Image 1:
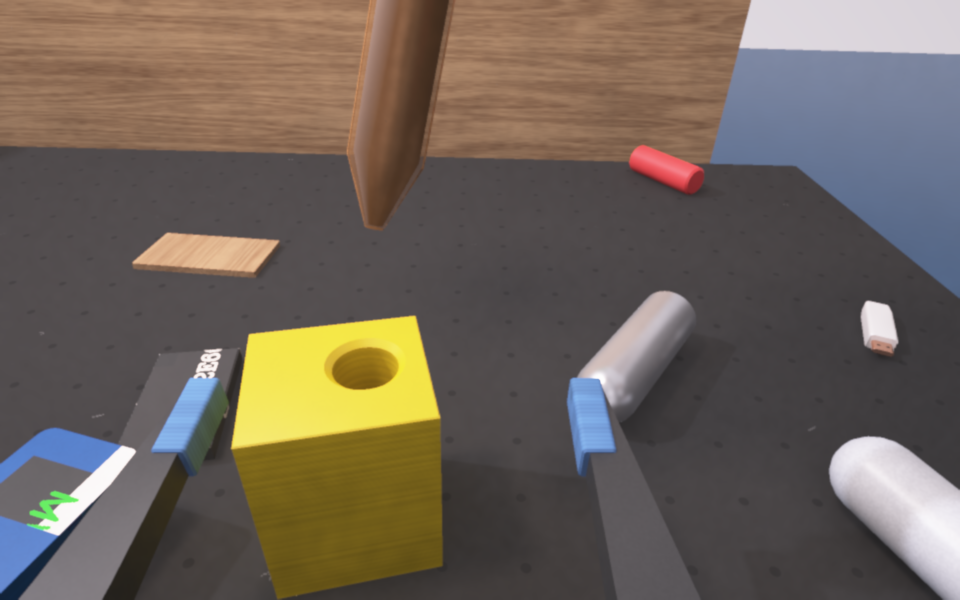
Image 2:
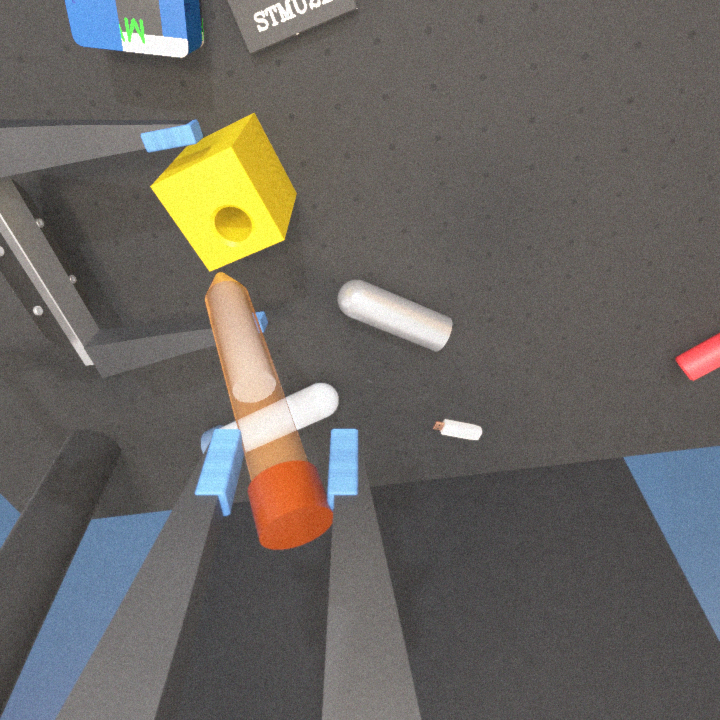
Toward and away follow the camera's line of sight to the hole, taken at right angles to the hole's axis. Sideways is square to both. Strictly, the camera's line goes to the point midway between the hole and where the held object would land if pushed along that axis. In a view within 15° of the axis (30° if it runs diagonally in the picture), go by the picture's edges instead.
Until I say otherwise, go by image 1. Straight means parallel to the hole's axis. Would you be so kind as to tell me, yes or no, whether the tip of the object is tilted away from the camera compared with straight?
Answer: No
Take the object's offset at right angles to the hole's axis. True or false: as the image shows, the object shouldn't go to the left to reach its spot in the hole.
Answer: False
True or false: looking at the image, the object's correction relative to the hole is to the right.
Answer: False
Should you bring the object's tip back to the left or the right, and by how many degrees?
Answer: The right, 14°
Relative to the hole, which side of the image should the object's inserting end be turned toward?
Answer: Right
